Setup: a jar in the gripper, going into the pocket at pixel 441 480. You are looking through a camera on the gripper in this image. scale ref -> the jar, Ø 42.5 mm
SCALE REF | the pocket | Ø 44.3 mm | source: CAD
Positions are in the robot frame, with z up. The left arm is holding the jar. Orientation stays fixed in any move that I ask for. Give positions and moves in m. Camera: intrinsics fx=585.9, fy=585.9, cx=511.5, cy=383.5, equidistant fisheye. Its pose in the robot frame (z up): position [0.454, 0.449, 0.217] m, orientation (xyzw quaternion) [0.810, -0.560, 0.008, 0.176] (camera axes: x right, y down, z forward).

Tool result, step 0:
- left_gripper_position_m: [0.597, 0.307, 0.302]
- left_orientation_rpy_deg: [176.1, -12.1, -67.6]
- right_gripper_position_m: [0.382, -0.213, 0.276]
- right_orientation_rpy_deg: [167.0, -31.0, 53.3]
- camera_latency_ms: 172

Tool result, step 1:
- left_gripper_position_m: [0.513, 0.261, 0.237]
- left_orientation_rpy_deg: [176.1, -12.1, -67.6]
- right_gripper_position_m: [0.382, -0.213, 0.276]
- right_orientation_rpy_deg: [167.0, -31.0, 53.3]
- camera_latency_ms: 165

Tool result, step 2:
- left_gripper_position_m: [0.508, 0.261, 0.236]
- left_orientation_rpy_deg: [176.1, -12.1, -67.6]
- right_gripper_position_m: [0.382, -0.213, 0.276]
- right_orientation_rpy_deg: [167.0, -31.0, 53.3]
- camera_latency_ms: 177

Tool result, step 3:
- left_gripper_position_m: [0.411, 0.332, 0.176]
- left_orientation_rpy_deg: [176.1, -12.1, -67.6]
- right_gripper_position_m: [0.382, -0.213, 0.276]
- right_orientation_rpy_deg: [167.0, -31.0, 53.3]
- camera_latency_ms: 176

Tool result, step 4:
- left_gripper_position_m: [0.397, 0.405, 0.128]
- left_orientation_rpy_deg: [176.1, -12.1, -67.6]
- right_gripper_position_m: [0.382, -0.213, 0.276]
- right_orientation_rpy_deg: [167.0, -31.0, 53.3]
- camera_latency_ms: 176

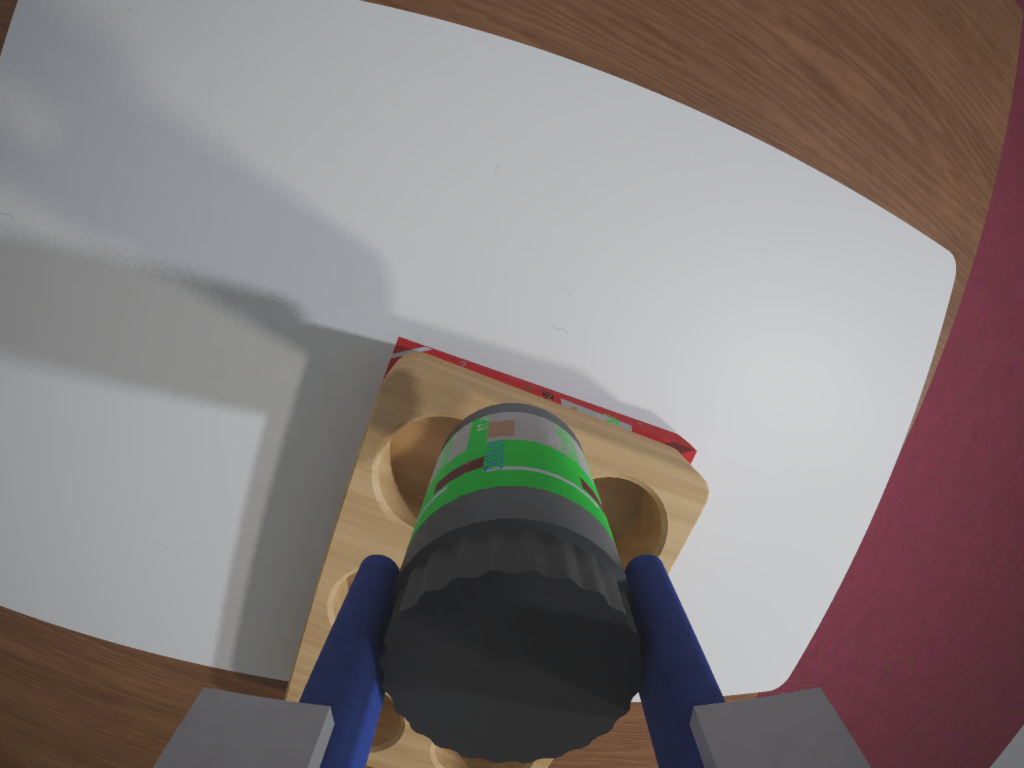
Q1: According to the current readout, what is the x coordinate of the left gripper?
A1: 0.397 m
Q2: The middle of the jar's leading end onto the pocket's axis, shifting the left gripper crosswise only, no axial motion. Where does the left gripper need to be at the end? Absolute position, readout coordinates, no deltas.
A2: [0.376, 0.421, 0.125]
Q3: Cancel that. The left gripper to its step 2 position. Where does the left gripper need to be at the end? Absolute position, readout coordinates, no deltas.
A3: [0.508, 0.261, 0.236]
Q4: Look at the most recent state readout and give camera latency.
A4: 176 ms
